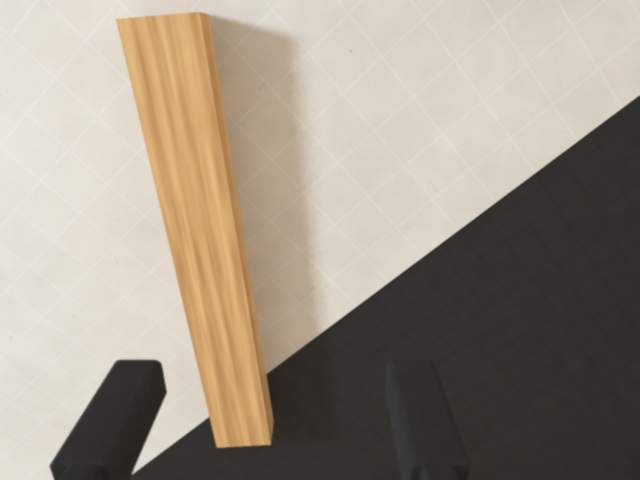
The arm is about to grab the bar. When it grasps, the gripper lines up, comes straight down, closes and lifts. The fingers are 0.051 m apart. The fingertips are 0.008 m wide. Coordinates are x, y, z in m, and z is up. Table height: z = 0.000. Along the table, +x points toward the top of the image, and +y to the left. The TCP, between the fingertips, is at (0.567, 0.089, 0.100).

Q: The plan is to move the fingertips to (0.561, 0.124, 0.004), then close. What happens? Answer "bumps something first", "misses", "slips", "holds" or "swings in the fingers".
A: holds

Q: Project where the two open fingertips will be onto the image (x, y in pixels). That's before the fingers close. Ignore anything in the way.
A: (155, 235) and (273, 235)

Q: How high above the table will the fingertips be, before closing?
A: 0.004 m

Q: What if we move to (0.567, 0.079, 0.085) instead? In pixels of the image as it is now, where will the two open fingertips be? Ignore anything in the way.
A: (221, 336) and (415, 336)

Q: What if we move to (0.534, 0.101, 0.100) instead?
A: (136, 478) and (330, 477)

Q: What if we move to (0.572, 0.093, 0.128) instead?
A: (85, 466) and (386, 466)

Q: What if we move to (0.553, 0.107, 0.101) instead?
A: (99, 424) and (309, 424)

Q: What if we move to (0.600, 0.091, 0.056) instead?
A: (189, 183) and (363, 183)

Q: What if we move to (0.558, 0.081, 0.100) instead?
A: (204, 406) and (416, 406)

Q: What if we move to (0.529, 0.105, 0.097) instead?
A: (129, 478) and (316, 478)
